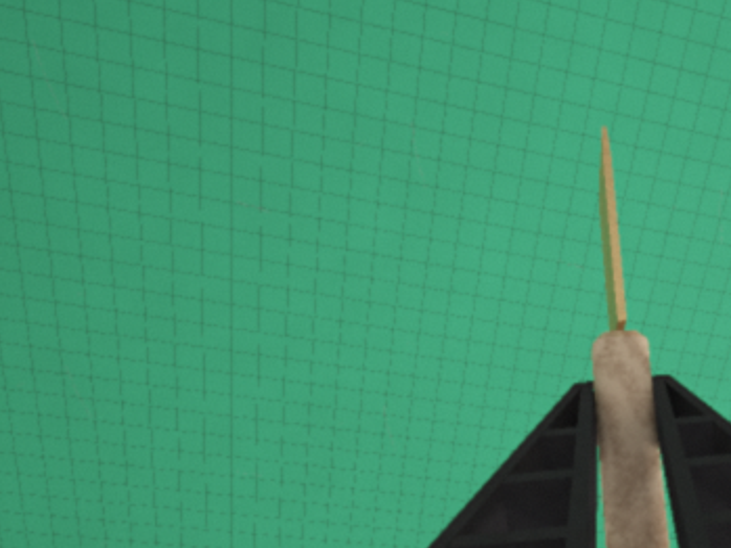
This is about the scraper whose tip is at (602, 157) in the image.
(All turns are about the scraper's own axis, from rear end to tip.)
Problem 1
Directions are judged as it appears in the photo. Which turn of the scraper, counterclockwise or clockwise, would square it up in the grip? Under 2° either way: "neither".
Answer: counterclockwise
